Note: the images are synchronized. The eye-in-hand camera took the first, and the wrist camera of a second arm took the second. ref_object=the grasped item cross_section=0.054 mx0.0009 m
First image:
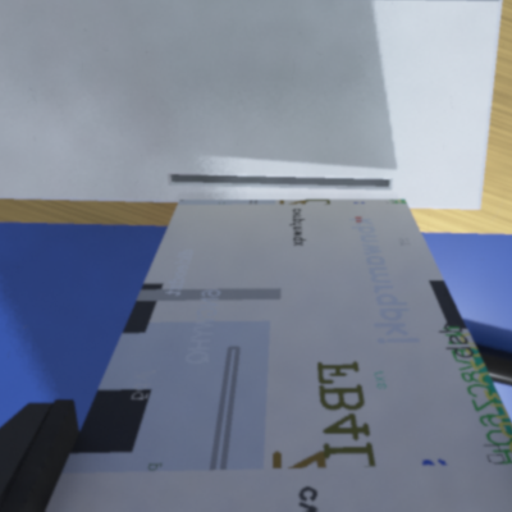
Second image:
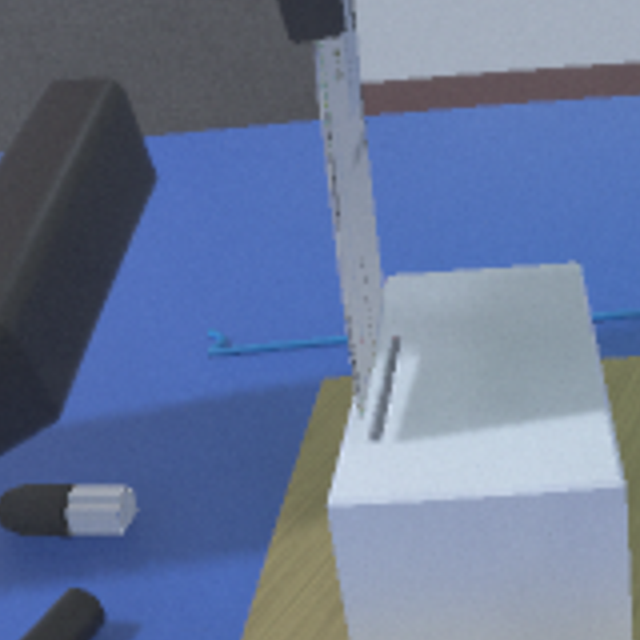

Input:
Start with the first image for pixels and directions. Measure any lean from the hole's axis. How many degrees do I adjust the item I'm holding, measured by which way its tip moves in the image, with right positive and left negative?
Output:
3°

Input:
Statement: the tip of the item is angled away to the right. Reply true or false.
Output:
false

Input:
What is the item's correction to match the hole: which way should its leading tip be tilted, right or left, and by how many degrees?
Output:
Right, 3 degrees

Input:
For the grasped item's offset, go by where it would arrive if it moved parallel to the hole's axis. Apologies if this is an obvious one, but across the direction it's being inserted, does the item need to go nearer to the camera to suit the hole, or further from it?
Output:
nearer

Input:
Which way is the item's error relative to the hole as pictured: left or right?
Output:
Right
